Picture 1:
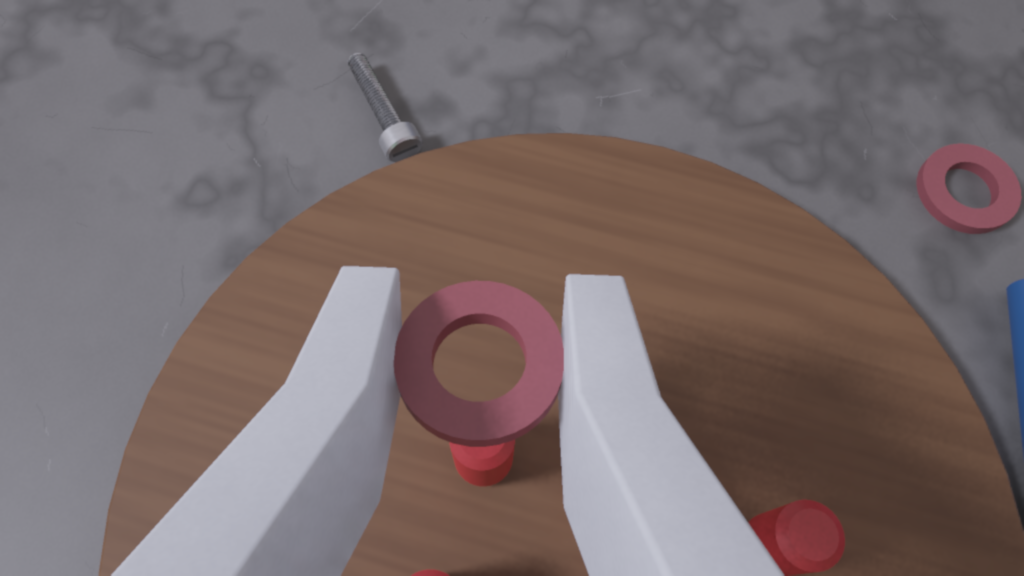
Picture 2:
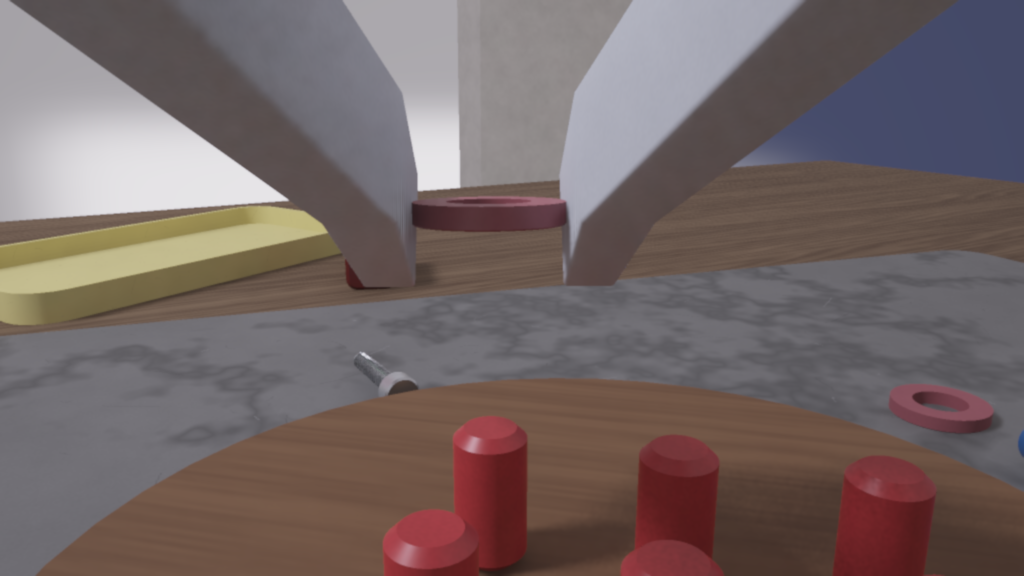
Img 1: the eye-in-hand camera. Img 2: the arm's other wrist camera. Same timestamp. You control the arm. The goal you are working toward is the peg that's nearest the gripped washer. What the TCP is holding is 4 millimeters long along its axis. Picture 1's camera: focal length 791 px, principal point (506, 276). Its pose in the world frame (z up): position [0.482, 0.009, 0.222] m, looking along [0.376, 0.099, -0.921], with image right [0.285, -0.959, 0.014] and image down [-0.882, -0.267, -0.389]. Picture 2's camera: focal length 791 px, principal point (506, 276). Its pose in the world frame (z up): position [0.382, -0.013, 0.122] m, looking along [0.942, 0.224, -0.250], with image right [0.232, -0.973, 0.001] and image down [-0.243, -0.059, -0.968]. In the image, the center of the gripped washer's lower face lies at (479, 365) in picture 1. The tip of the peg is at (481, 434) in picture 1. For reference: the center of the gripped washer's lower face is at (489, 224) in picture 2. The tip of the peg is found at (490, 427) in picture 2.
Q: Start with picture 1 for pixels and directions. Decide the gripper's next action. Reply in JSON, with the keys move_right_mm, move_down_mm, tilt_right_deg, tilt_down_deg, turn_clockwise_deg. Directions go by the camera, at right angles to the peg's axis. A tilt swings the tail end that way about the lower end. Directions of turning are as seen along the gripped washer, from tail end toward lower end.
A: {"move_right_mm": -0.1, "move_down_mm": 3.7, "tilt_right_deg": 0, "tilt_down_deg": 5, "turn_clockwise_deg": 0}
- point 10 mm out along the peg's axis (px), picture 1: (481, 424)
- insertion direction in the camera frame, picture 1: [-0.01, 0.39, 0.92]
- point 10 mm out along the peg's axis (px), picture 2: (490, 376)
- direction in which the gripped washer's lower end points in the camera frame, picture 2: [0.01, 0.99, 0.16]
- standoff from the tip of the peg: 37.7 mm
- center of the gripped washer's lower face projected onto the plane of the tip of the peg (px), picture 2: (490, 418)
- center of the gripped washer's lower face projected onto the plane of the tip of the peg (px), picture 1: (482, 417)

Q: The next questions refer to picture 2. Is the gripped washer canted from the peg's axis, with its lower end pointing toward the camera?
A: yes
